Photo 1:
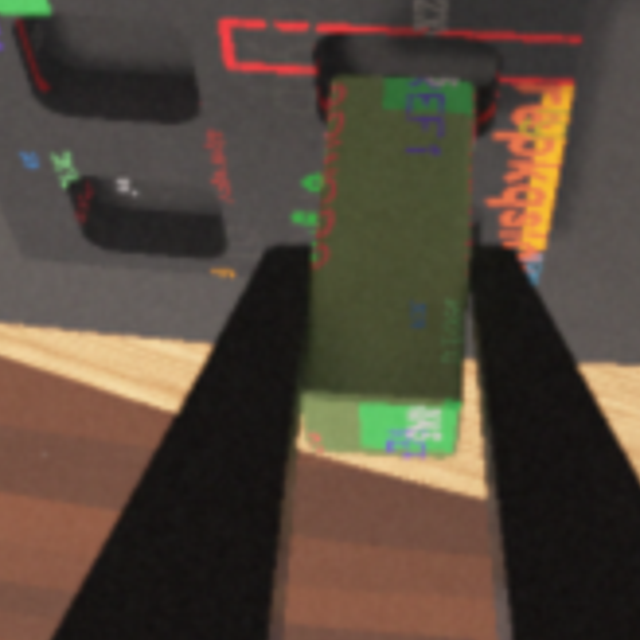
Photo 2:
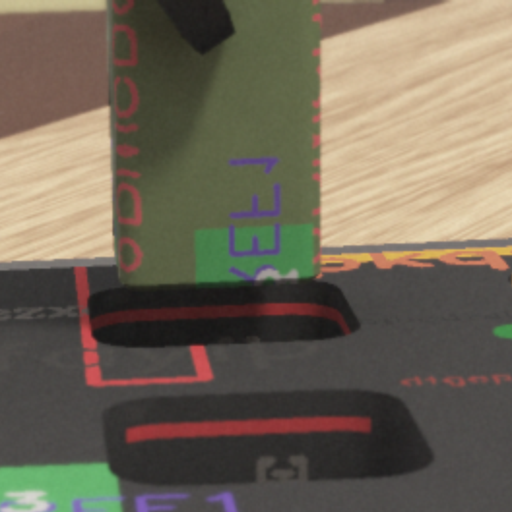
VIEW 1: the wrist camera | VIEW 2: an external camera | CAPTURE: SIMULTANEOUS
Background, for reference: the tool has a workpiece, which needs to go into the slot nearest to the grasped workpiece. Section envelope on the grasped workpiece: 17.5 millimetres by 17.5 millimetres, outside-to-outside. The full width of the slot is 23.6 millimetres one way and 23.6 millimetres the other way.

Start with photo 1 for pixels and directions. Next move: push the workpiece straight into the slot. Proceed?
Yes. It's lined up and straight, so slide it straight in.

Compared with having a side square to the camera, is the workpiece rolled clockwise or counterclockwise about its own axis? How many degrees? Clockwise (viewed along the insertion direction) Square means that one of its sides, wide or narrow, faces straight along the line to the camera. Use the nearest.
2° counterclockwise

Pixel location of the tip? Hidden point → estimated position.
(403, 114)

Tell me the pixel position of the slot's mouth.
(406, 88)

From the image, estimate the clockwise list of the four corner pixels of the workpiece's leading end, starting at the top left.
(337, 73), (470, 80), (464, 151), (341, 145)

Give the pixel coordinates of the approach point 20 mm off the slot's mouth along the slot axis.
(397, 223)

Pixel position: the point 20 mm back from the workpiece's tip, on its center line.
(393, 252)

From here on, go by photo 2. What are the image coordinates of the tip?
(214, 266)

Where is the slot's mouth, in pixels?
(219, 311)

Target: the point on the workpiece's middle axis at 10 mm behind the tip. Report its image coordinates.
(212, 156)

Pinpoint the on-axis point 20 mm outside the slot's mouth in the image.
(216, 90)

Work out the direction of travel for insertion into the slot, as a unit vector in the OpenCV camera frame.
[0.06, 0.94, 0.34]

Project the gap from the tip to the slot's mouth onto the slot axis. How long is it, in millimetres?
4.2 mm

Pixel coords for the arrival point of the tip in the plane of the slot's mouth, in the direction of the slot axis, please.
(214, 312)

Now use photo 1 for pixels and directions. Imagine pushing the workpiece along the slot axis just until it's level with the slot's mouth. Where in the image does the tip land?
(405, 86)

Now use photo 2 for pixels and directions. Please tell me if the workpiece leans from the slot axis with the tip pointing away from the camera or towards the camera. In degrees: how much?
0°
